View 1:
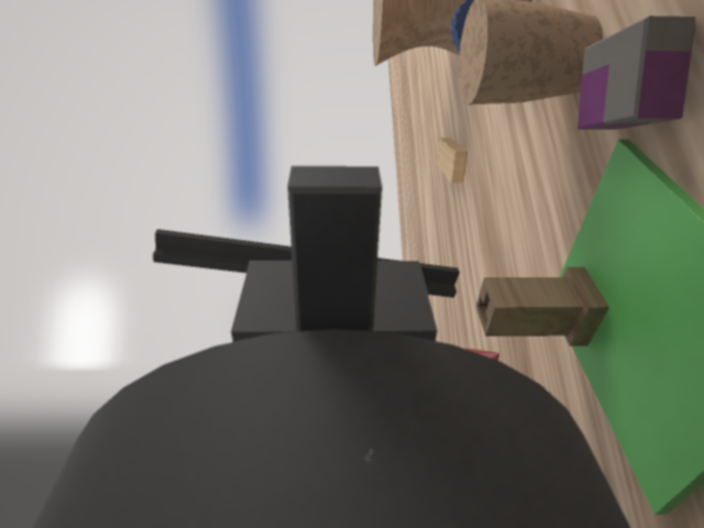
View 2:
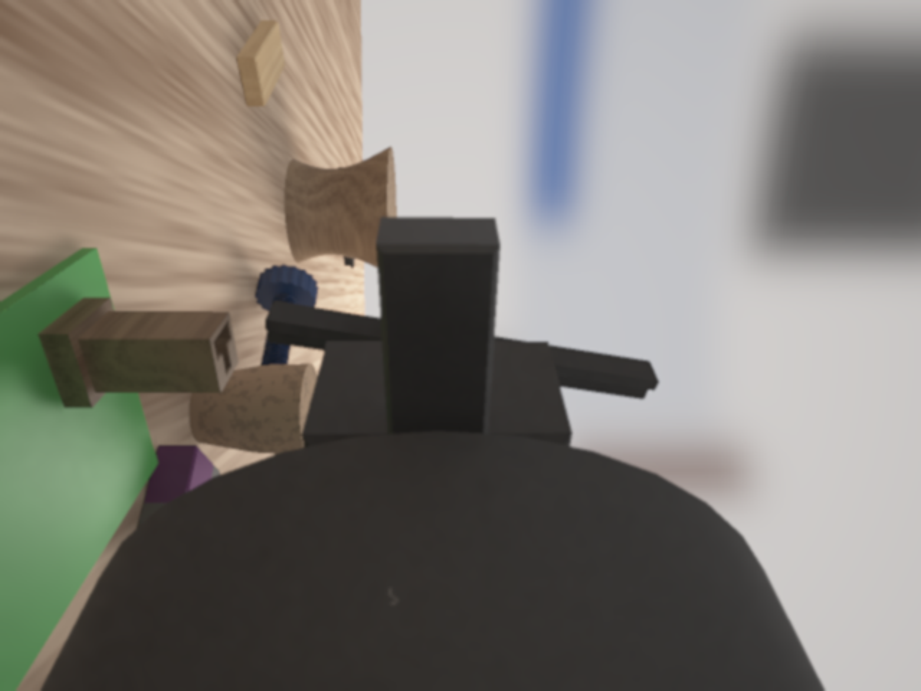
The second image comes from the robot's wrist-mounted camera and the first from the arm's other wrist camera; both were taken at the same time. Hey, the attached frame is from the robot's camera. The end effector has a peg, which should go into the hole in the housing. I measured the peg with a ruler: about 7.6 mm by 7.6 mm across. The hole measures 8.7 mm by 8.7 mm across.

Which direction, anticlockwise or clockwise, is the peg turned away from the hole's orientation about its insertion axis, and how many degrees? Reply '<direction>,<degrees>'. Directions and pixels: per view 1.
anticlockwise,6.0
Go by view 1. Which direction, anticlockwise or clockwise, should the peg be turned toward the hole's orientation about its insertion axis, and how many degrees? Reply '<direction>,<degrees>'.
clockwise,6.0
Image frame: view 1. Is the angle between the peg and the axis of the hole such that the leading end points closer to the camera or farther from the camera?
farther
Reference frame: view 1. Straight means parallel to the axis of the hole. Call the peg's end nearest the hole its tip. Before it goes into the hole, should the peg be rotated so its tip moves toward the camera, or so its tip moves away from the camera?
It should be rotated so its tip moves toward the camera.
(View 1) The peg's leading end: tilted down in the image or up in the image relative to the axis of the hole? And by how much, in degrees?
down, 6.6 deg
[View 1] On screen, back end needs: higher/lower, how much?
Lower, 6.6°
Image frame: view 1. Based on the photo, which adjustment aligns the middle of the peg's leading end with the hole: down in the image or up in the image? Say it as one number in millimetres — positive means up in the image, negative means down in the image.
-7.5
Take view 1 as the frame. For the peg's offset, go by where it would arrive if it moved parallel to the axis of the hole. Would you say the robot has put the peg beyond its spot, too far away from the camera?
Yes
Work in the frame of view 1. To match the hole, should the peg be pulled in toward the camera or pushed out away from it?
Pulled in
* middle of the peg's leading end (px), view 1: (456, 280)
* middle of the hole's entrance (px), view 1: (484, 306)
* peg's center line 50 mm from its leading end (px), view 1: (286, 259)
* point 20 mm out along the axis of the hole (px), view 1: (412, 306)
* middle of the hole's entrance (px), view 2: (225, 351)
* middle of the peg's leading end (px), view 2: (268, 324)
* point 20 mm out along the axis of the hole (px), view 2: (328, 351)
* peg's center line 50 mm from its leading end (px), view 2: (499, 360)
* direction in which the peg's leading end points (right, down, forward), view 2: [-0.98, -0.15, -0.11]
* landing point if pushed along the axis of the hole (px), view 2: (241, 324)
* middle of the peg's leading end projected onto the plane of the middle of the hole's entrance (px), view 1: (475, 280)
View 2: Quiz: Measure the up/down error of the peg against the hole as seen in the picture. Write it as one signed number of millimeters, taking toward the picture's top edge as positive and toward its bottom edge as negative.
+5.4 mm
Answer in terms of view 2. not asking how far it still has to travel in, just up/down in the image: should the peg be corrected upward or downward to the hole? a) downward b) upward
a
